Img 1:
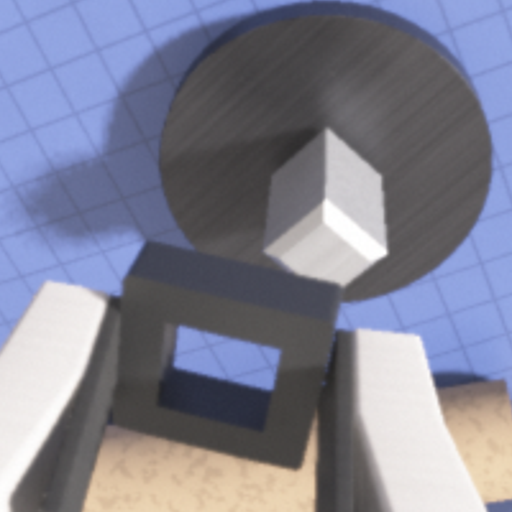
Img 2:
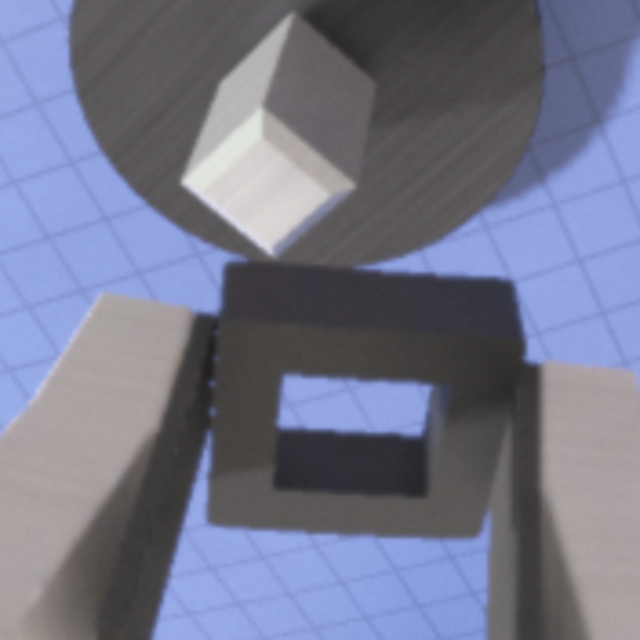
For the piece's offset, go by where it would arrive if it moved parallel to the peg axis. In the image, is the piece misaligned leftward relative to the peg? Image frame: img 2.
No
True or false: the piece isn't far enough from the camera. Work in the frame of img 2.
False
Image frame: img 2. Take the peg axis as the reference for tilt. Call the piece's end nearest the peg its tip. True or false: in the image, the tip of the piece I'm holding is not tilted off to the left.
False
